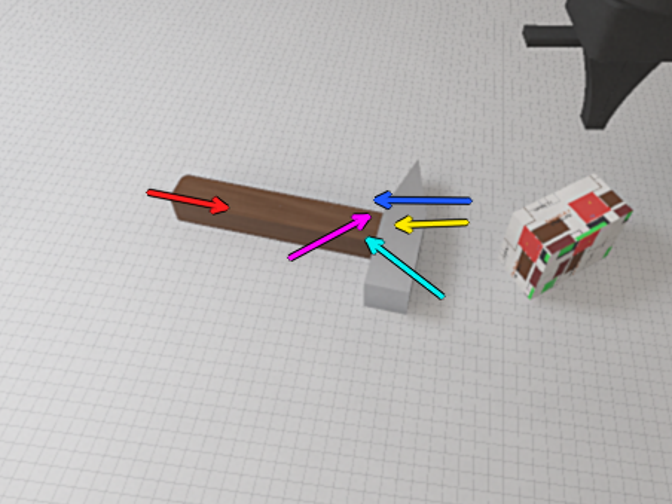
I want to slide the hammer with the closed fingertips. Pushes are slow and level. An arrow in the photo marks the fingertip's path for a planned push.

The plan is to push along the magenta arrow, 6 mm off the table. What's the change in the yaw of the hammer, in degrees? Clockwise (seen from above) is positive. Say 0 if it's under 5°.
47
